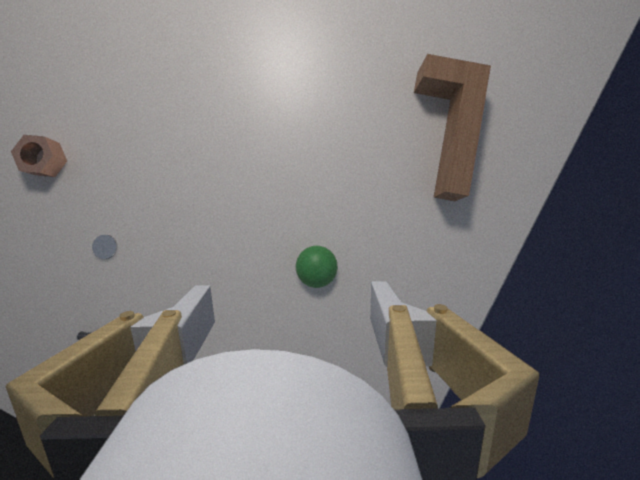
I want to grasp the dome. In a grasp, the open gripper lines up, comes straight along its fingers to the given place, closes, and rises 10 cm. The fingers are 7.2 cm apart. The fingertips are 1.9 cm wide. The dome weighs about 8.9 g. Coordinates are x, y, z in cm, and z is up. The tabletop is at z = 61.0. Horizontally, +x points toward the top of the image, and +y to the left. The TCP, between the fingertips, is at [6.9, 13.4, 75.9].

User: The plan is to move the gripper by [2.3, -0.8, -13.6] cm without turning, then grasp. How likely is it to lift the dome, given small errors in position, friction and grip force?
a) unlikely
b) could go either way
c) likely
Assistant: b
